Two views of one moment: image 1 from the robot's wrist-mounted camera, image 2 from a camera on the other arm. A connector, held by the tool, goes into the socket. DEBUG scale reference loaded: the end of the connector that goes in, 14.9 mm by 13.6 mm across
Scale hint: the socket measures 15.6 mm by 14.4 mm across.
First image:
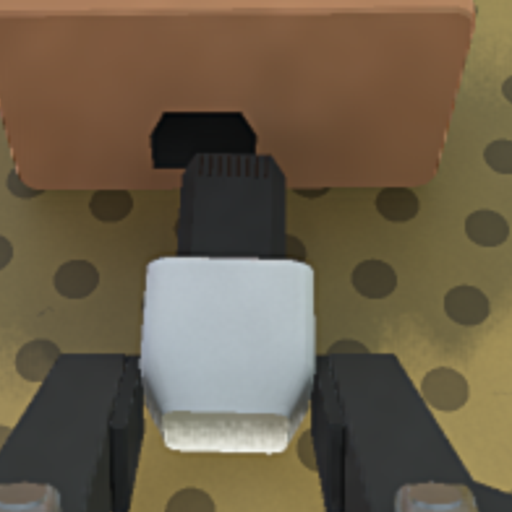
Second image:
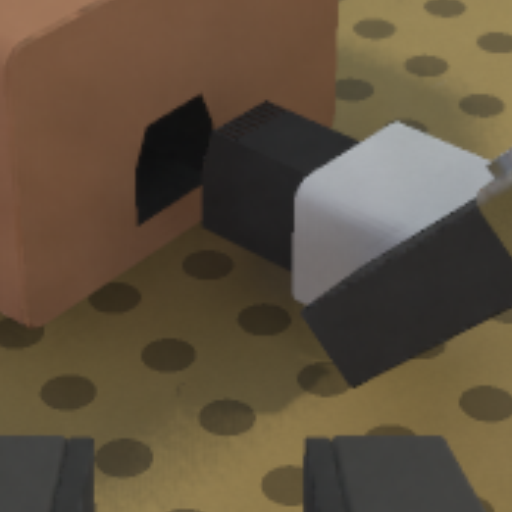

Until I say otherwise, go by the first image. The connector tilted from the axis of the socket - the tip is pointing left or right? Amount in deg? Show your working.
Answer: Tip at [234, 180]
30 mm back along its center line: [227, 371]
If it were straight, that would be at [235, 372]
The difference has a component of 8.3 px left
At about 7.72 px/mm, that's 8.3 / 7.72 = 1.1 mm
Its rear end leans asin(1.1 / 30) = 2° that way, so its tip points right
Answer: right, 2 degrees
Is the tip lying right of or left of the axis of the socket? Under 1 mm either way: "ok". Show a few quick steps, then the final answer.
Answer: Tip at [234, 180], socket at [203, 141]
Gap along the axis ≈ 7.1 mm
Pushed straight in, it lands at [233, 140]
Its miss has a component of 30.2 px right
Scale that way ≈ 6.83 px/mm
Offset = 30.2 / 6.83 = 4.4 mm
Answer: right
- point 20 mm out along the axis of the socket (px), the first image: [202, 259]
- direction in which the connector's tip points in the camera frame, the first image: [0.03, -0.85, 0.53]
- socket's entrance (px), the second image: [175, 156]
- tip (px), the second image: [238, 159]
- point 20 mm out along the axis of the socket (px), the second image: [294, 210]
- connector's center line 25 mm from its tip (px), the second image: [389, 230]
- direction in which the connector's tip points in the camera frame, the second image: [-0.74, -0.36, 0.57]
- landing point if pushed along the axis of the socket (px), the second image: [196, 141]
